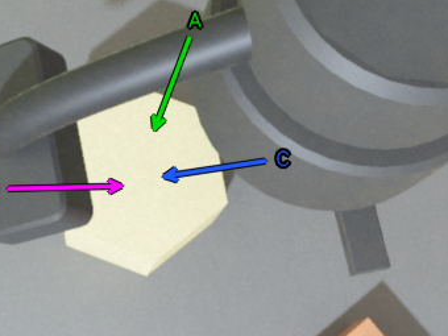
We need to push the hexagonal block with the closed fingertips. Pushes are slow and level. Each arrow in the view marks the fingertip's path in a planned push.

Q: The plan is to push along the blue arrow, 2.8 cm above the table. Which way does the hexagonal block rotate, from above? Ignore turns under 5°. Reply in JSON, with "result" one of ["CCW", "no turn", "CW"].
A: {"result": "no turn"}
